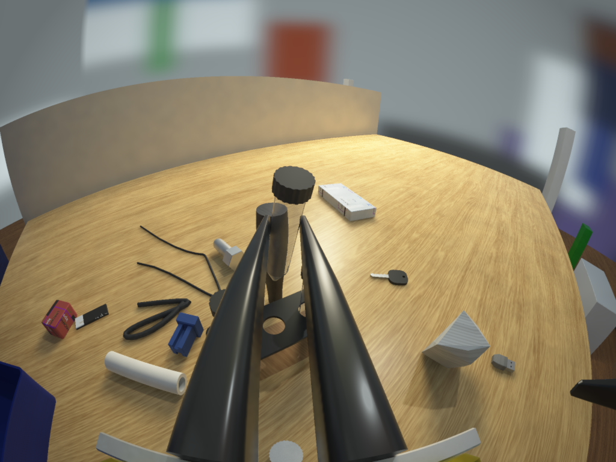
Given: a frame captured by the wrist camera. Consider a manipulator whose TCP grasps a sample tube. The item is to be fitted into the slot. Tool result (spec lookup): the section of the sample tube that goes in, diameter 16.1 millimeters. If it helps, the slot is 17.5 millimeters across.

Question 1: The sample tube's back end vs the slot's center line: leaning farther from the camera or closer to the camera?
Closer
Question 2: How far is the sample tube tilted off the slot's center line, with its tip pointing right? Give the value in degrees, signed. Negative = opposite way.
-5
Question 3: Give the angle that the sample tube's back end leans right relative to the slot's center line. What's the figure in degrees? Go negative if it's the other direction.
5
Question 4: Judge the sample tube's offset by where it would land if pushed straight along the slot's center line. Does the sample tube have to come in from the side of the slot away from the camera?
Yes
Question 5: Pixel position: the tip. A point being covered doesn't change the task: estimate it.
(274, 278)
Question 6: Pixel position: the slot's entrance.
(273, 324)
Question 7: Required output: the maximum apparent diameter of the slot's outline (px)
22 px
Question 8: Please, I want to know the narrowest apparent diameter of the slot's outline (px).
18 px
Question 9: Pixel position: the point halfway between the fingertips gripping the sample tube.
(285, 221)
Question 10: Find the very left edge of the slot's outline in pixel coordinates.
(262, 324)
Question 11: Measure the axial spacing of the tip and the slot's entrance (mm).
35 mm
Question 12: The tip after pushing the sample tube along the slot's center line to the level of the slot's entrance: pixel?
(274, 307)
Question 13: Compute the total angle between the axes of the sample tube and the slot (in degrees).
12°
